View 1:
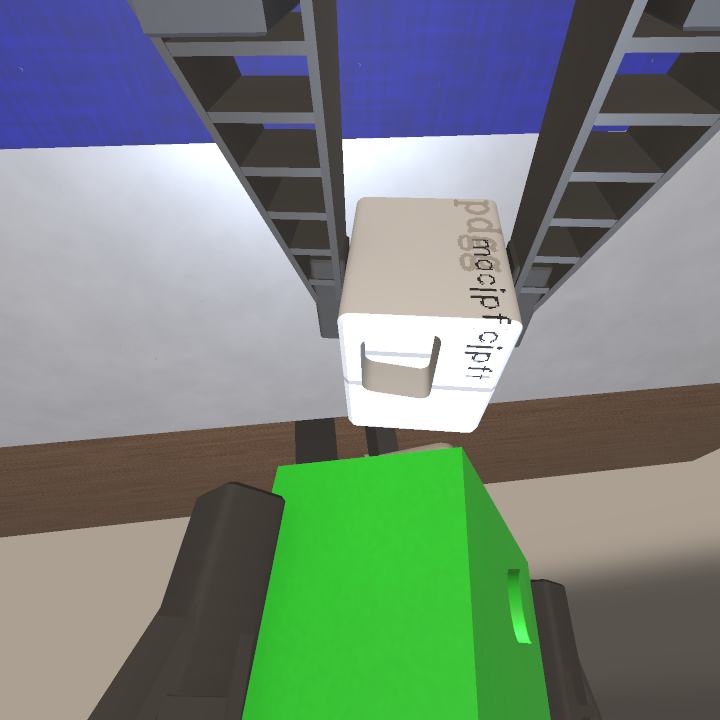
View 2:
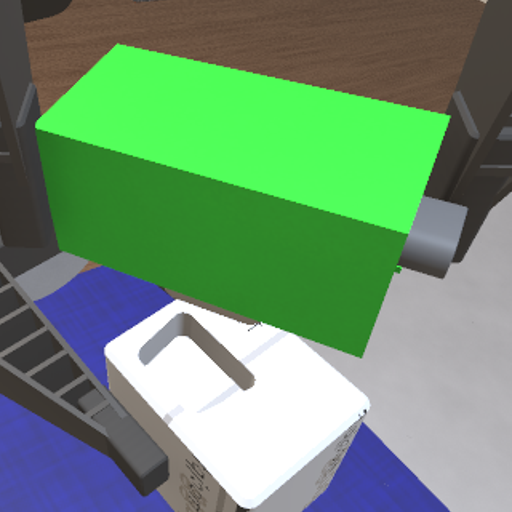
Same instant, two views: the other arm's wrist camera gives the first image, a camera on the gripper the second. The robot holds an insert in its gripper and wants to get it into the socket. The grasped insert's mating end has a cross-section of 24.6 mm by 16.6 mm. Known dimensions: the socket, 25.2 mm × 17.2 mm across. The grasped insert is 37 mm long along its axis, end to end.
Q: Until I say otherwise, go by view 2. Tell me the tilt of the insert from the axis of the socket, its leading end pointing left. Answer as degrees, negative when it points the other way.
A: -2
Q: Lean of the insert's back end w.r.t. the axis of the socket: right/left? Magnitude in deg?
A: 2° left
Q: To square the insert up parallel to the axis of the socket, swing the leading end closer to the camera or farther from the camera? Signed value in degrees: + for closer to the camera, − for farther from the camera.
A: -1
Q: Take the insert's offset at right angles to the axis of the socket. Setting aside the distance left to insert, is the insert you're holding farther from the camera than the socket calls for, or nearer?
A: Farther
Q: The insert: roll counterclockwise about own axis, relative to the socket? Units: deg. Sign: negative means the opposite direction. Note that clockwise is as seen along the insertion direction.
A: 24
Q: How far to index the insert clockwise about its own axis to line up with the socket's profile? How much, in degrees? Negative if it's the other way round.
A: 24
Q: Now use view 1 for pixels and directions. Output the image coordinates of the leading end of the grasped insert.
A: (427, 472)
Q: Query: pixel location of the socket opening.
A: (397, 368)
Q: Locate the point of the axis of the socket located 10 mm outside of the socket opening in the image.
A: (396, 406)
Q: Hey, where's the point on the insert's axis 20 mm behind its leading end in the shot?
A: (427, 589)
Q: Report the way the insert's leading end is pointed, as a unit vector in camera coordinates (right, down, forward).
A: [0.11, -0.78, 0.62]
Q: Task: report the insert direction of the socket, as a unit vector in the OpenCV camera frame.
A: [0.09, -0.80, 0.59]
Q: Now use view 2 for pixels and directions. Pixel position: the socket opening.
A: (192, 363)
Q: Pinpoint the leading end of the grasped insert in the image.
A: (225, 282)
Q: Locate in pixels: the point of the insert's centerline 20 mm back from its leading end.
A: (230, 204)
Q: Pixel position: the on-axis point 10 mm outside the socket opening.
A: (193, 337)
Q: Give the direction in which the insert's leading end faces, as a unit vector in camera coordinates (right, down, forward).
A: [0.06, 0.65, 0.76]
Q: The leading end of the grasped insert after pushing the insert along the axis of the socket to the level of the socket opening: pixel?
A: (216, 351)
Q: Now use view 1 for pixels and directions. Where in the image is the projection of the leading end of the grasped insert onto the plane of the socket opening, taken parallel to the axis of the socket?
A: (425, 372)
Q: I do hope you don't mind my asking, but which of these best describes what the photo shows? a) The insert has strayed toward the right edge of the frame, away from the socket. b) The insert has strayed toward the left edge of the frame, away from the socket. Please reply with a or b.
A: a
